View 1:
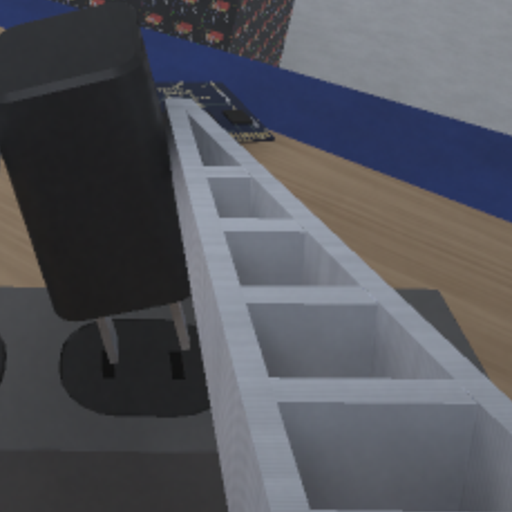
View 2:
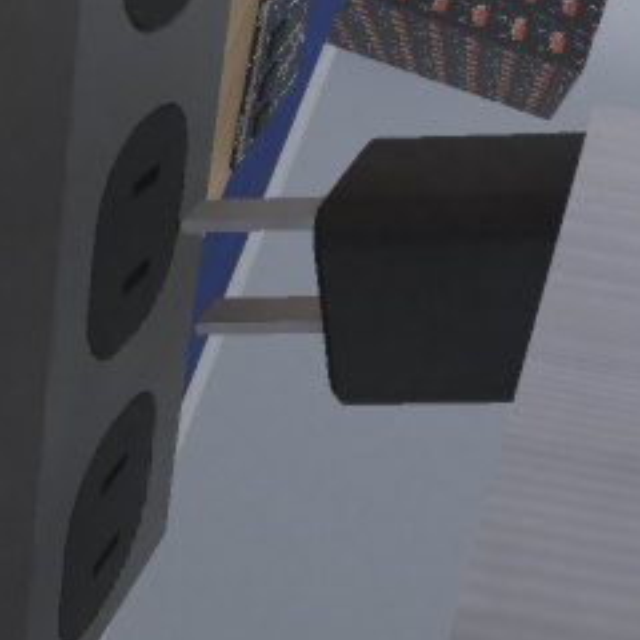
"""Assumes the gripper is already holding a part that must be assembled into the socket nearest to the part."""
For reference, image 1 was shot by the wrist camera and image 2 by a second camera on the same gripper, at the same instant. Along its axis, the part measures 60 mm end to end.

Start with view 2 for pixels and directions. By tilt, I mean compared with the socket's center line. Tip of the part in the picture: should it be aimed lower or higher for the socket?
higher
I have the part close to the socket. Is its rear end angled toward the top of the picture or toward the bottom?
Top
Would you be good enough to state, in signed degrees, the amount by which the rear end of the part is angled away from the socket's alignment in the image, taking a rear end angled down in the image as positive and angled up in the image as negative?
-12°
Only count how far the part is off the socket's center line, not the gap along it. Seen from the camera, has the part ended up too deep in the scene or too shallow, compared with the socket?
Too shallow
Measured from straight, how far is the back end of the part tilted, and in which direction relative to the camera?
7°, toward the camera
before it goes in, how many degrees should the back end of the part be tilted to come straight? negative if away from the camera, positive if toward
-7°
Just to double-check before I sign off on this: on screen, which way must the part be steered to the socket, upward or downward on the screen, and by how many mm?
Upward, 3.0 mm
